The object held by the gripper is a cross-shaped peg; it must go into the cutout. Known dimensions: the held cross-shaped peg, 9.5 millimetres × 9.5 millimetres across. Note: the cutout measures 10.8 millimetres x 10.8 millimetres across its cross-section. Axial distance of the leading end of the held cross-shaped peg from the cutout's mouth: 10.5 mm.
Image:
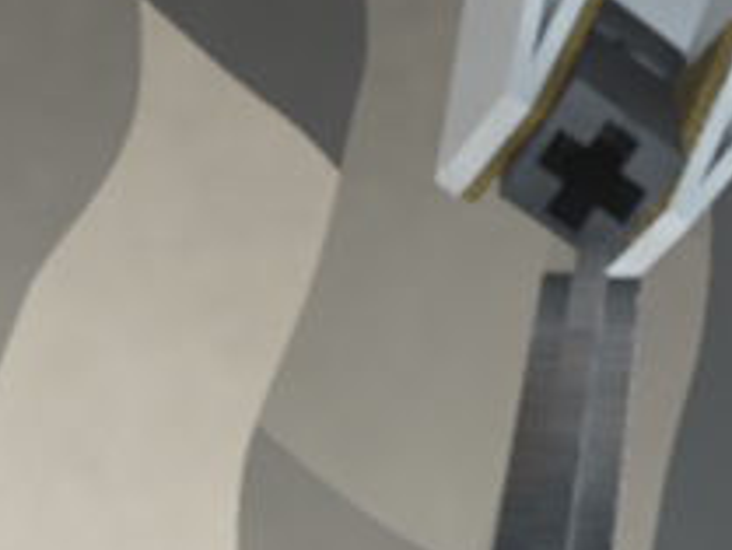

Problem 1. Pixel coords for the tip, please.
(592,284)
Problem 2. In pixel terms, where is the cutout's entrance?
(591,177)
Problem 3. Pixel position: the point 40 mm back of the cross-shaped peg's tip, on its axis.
(561,502)
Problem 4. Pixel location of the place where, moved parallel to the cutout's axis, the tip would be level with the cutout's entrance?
(590,252)
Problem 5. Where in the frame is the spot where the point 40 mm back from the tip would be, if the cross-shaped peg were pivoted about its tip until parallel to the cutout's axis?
(599,441)
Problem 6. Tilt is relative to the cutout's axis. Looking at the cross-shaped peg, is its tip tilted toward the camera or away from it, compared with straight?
toward
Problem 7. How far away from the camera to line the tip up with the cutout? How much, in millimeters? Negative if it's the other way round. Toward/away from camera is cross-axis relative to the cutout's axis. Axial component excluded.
-7
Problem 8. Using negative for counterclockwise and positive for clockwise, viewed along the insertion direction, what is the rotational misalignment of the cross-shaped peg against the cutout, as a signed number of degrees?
-33°
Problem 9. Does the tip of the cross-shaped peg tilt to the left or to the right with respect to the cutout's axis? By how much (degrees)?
Right, 5°
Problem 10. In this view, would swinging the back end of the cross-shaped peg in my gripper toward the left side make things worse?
Yes
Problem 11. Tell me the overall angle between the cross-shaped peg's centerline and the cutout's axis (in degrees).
9°
